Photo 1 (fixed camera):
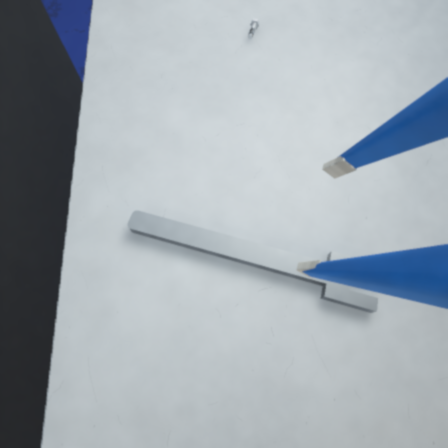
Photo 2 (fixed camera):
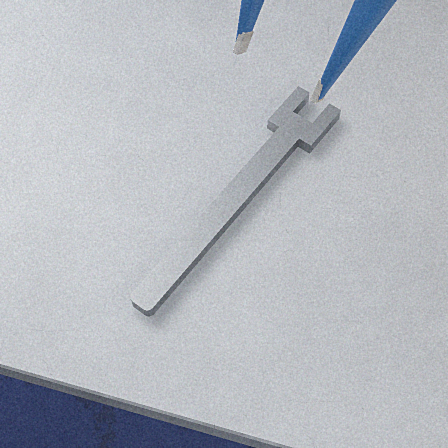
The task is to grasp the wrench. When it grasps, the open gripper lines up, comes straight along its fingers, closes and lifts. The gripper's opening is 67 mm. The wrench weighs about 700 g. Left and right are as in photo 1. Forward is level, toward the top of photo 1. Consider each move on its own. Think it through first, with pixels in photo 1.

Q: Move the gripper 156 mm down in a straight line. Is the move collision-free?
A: Path of the gripper's tip: (317, 217) to (275, 275)
Height above the table: 143 mm to -13 mm
After 141 mm, a finger hits the table at (273, 305).
Answer: No

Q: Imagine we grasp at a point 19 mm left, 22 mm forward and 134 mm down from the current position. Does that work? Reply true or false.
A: Open fingertips: (250, 279) and (268, 222)
Their height above the table: 9 mm
Way in: clear.
The fingers overlap it by 8 mm from their tips.
Width at the pads: 22 mm
Once gripped, the pads press on it head-on.
Weight: about 700 g
Center of mass: (260, 256)
The pads can hold that.
Answer: true

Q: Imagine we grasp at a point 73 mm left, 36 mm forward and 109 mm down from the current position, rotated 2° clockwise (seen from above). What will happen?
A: Open fingertips: (195, 259) and (221, 201)
Their height above the table: 33 mm
Way in: clear.
Between the pads: nothing. They close 21 mm short of it.
Answer: The fingers miss it, and close on air.

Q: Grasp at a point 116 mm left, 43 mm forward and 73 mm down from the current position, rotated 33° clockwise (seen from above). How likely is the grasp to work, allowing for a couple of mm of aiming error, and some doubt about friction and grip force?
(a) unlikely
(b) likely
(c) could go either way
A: Open fingertips: (128, 228) and (190, 186)
Their height above the table: 70 mm
Way in: clear.
Between the pads: nothing. They close 62 mm short of it.
Answer: a

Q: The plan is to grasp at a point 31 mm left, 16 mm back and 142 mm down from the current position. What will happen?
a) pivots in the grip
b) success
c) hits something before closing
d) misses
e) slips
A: Open fingertips: (239, 319) and (258, 258)
Their height above the table: 0 mm
Way in: a finger hits the wrench at (272, 258).
Answer: c
